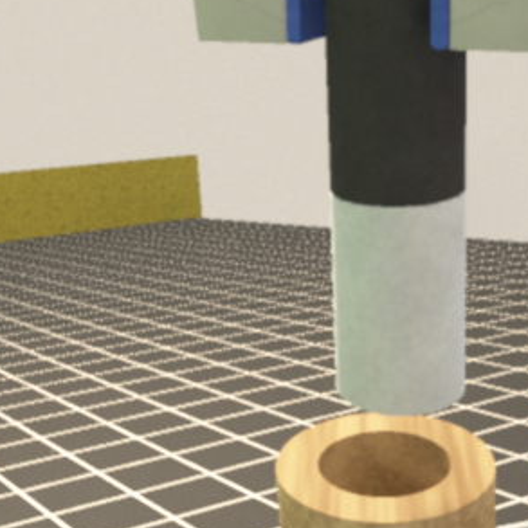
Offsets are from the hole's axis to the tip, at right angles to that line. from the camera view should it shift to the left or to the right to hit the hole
to the left
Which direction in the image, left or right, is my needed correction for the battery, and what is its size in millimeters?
Left, 1.6 mm
